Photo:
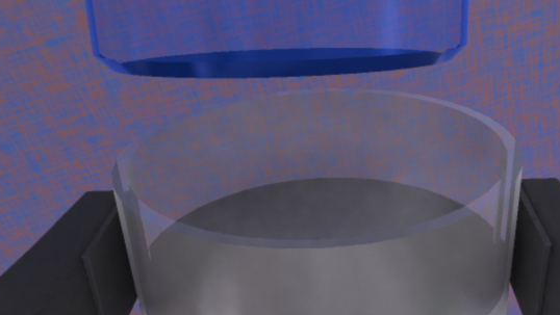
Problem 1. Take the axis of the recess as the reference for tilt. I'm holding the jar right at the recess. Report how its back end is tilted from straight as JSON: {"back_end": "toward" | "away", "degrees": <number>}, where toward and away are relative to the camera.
{"back_end": "away", "degrees": 10.2}
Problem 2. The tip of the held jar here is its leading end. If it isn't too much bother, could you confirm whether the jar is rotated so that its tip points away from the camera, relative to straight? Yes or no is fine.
No
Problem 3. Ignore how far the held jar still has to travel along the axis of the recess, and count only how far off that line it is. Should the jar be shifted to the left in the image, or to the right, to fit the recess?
It should be shifted to the right.
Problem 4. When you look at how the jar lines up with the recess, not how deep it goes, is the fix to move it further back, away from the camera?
Yes
